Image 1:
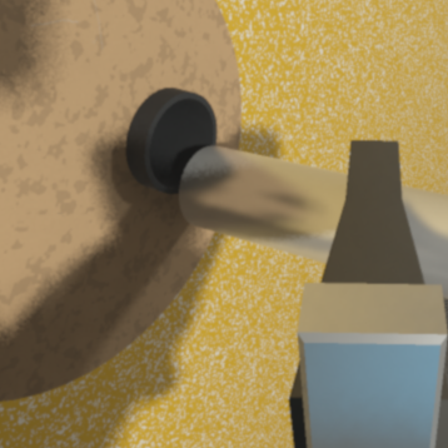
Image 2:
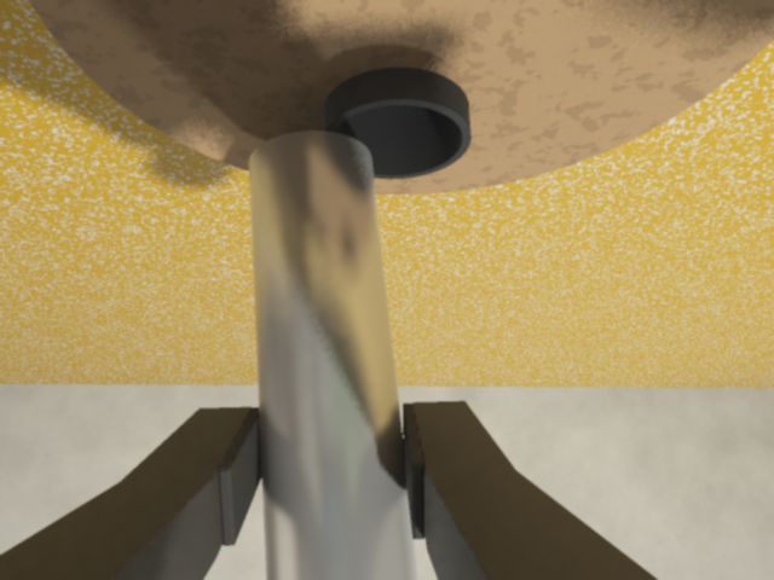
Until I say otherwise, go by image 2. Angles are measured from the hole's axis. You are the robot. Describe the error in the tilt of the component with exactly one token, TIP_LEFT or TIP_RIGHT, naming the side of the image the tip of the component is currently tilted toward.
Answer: TIP_LEFT

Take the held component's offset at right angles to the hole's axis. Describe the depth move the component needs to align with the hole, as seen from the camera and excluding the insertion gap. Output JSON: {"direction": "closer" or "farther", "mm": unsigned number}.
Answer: {"direction": "closer", "mm": 4.8}

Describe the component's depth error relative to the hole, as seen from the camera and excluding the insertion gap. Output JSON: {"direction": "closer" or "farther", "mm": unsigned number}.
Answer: {"direction": "farther", "mm": 4.8}

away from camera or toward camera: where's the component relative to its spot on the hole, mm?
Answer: away from camera, 4.8 mm

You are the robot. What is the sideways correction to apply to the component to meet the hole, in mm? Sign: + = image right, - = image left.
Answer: +13.4 mm
